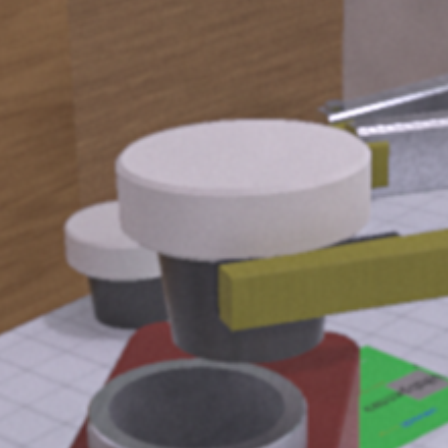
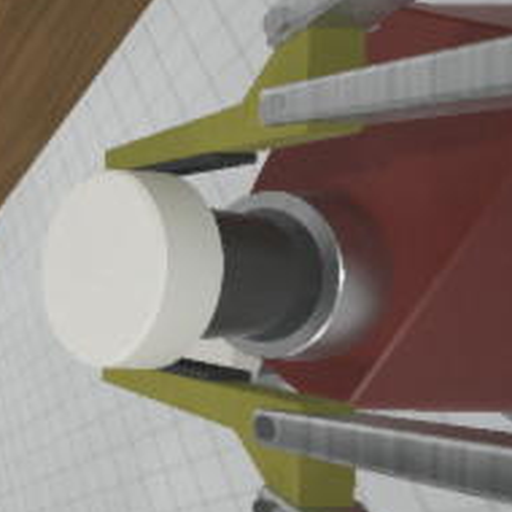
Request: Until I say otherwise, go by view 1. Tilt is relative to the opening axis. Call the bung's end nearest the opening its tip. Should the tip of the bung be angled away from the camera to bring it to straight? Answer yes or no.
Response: yes

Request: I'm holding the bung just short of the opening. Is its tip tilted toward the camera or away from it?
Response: Toward the camera.

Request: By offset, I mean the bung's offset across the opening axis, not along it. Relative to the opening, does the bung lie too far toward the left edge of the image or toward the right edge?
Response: It lies too far toward the right edge.

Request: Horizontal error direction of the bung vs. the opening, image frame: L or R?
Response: R

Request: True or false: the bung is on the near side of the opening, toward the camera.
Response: False
